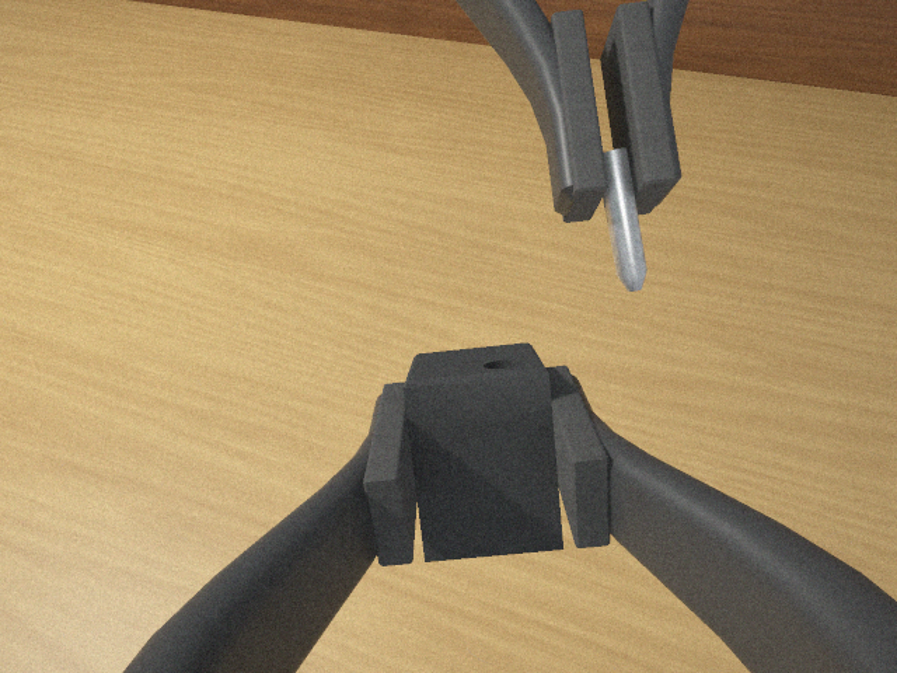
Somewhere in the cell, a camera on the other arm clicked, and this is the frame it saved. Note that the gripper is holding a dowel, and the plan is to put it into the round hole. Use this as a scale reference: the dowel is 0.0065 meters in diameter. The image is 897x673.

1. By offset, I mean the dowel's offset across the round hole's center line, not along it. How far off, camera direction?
6.2 mm too far from the camera.
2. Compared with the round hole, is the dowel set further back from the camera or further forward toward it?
Further back
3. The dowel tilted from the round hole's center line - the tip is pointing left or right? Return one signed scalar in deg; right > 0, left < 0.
6
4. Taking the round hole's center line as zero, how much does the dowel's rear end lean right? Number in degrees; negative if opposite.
-6
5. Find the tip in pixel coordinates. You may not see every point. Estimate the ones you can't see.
[634, 290]
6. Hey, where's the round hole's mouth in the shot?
[502, 364]
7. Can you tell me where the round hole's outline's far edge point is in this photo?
[503, 359]
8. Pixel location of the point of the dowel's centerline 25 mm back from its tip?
[614, 175]
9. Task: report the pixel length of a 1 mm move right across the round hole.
4.5
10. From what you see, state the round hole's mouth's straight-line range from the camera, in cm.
13.7 cm
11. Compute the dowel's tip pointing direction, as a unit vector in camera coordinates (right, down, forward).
[0.22, 0.96, 0.16]
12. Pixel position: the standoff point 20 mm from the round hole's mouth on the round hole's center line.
[493, 274]
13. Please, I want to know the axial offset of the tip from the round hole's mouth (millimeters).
13.1 mm
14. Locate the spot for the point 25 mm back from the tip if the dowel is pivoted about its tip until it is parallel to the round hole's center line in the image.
[628, 173]
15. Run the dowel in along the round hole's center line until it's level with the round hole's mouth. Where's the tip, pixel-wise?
[638, 348]
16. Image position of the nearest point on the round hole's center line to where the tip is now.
[496, 305]
